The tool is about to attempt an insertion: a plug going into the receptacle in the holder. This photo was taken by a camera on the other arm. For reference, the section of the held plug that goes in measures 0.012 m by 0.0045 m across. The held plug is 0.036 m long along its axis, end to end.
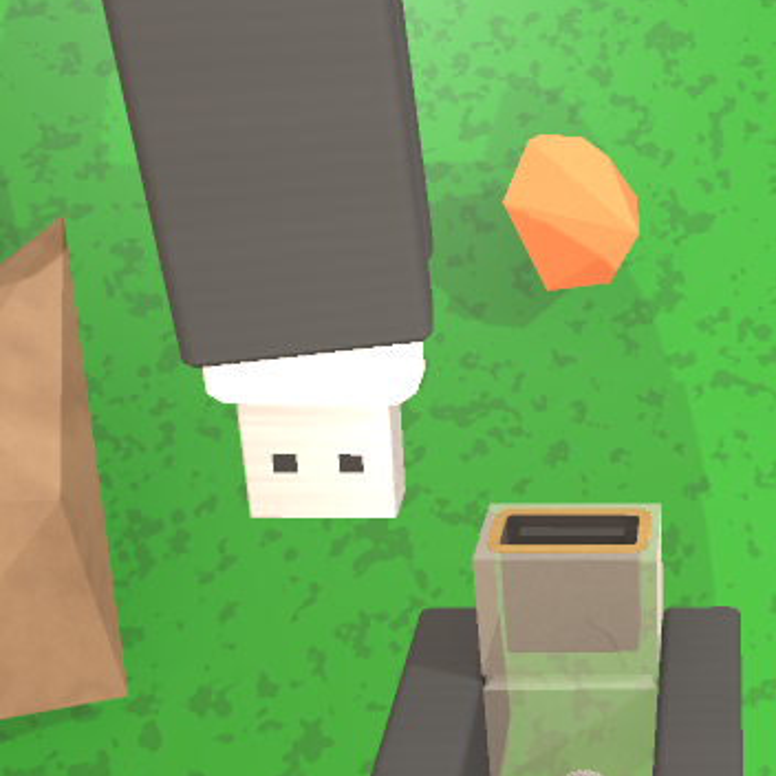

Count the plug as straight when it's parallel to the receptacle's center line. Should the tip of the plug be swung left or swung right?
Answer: It should be swung right.
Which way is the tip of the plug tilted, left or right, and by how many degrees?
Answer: Left, 2 degrees
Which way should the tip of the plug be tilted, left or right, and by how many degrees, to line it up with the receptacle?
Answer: Right, 2 degrees
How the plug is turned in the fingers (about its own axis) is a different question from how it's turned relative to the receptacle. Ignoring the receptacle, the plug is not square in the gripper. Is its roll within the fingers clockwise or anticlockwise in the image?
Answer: Clockwise
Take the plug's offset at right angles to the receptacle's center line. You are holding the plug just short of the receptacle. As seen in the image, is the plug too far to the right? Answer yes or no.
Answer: No
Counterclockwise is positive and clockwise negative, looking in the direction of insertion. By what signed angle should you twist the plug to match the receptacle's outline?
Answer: -3°
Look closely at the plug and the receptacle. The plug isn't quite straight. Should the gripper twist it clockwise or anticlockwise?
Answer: clockwise
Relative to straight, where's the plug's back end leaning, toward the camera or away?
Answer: It's leaning toward the camera.
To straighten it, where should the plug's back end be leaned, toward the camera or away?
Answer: It should be leaned away from the camera.
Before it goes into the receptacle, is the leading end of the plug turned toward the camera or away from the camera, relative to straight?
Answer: away
